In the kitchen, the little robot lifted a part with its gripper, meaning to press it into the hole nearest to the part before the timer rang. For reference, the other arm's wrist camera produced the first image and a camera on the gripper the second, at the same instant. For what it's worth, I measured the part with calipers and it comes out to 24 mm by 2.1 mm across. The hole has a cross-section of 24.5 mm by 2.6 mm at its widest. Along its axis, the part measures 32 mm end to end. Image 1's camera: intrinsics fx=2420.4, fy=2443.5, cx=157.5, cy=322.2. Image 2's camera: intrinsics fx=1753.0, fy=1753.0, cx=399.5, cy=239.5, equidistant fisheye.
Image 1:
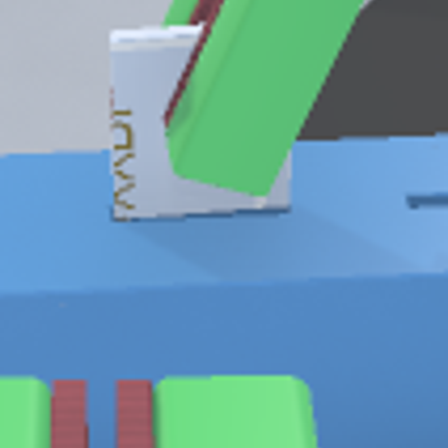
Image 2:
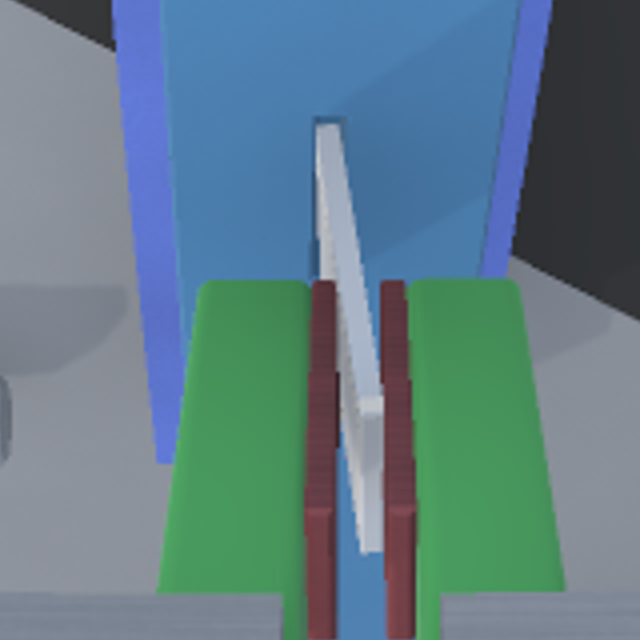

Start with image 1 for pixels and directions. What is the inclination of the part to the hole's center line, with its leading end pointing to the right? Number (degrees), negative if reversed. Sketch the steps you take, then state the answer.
Leading end at [201, 208]
10 mm back along its center line: [202, 155]
If it were straight, that would be at [201, 148]
The difference has a component of 0.3 px to the right
At about 7.43 px/mm, that's 0.3 / 7.43 = 0.0 mm
Its back end leans asin(0.0 / 10) = 0° that way
So: 0
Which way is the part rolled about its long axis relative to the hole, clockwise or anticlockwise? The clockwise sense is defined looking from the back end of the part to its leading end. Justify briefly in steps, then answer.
Across its leading end, its midline runs from [114, 215] to [288, 201]
Matched to the hole, that would run from [114, 212] to [288, 204]
So it's rolled about 2° anticlockwise
So: anticlockwise
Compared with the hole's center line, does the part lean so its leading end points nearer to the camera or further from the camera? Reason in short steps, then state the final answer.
Leading end at [201, 208]
10 mm back along its center line: [202, 155]
If it were straight, that would be at [201, 148]
The difference has a component of 5.6 px nearer to the camera
At about 4.44 px/mm, that's 5.6 / 4.44 = 1.3 mm
Its back end leans asin(1.3 / 10) = 7° that way, so its leading end points further from the camera
So: further
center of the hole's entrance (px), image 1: [200, 210]
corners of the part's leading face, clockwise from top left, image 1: [114, 210], [287, 196], [289, 206], [115, 220]
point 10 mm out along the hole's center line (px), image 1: [200, 151]
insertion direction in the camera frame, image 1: [0.01, 0.76, 0.64]
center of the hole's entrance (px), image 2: [328, 203]
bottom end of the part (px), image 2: [328, 205]
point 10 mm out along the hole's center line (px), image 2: [327, 285]
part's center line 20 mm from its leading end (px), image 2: [355, 375]
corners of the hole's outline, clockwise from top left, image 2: [317, 118], [346, 118], [338, 279], [312, 279]
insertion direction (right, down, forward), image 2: [-0.02, -0.78, 0.62]
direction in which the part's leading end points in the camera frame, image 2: [-0.14, -0.78, 0.61]
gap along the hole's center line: 0.4 mm
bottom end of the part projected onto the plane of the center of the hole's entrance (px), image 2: [328, 202]
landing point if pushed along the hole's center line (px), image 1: [201, 210]
